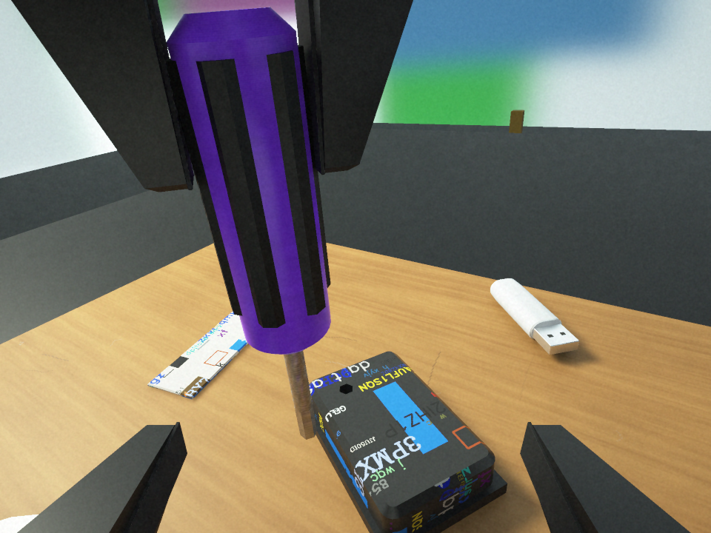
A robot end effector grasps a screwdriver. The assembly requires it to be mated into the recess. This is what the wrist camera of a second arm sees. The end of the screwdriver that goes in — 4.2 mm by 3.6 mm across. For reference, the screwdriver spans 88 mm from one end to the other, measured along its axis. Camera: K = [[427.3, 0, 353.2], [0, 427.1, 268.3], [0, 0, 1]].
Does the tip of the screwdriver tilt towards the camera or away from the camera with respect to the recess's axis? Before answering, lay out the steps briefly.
If it were straight, the screwdriver would be seen about 42° from end-on
It's seen about 38° from end-on
Its top leans 42 - 38 = 4° towards the camera, so its tip points away from the camera
So: Away

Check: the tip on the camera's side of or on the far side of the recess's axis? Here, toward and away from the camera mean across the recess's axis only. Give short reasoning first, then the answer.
Tip at [308, 433], recess at [346, 388]
Gap along the axis ≈ 16.3 mm
Pushed straight in, it lands at [316, 477]
Its miss has a component of 81.5 px towards the camera
Scale that way ≈ 2.67 px/mm
Offset = 81.5 / 2.67 = 30.5 mm
So: Camera's side

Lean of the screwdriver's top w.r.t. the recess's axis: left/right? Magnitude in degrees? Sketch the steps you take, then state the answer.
Tip at [308, 433]
50 mm back along its center line: [274, 256]
If it were straight, that would be at [278, 245]
The difference has a component of 3.1 px left
At about 5.48 px/mm, that's 3.1 / 5.48 = 0.6 mm
Its top leans asin(0.6 / 50) = 1° that way, so its tip points right
So: 1° left

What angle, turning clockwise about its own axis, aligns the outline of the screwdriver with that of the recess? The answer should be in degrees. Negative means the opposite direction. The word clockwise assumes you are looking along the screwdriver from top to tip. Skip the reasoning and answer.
-9

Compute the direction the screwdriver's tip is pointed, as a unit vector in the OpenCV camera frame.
[0.07, 0.84, 0.53]
